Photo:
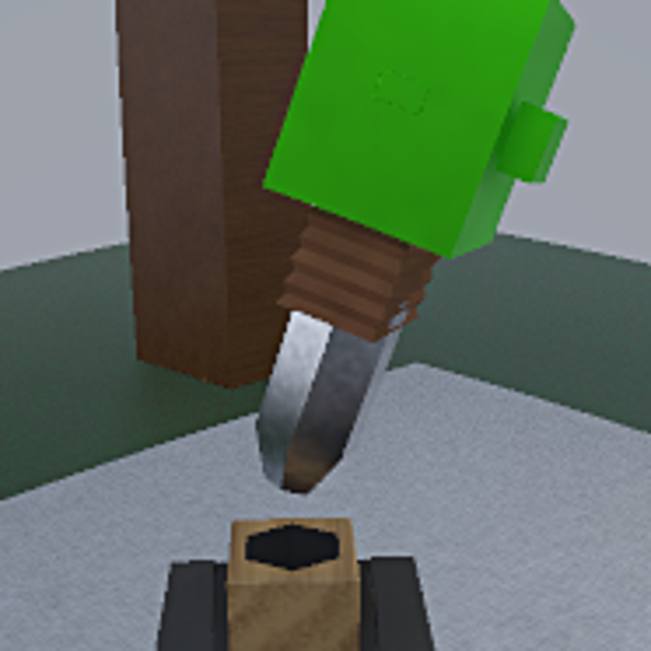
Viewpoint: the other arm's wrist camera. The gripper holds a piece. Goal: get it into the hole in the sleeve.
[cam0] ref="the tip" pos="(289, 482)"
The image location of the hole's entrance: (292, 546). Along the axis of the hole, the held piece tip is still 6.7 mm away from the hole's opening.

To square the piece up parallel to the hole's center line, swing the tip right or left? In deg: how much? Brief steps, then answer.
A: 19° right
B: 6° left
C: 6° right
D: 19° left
Tip at (289, 482)
50 mm back along its center line: (446, 52)
If it were straight, that would be at (278, 24)
The difference has a component of 167.2 px right
At about 10.15 px/mm, that's 167.2 / 10.15 = 16.5 mm
Its back end leans asin(16.5 / 50) = 19° that way, so its tip points left
Final answer: A
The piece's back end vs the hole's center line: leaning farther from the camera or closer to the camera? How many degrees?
1° closer
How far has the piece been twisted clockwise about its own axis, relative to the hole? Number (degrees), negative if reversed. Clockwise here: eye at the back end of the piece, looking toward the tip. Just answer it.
21
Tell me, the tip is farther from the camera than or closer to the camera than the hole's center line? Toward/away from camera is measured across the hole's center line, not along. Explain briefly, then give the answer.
Tip at (289, 482), hole at (292, 546)
Gap along the axis ≈ 6.7 mm
Pushed straight in, it lands at (290, 536)
Its miss has a component of 10.5 px farther from the camera
Scale that way ≈ 3.86 px/mm
Offset = 10.5 / 3.86 = 2.7 mm
Final answer: farther
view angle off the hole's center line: 64°
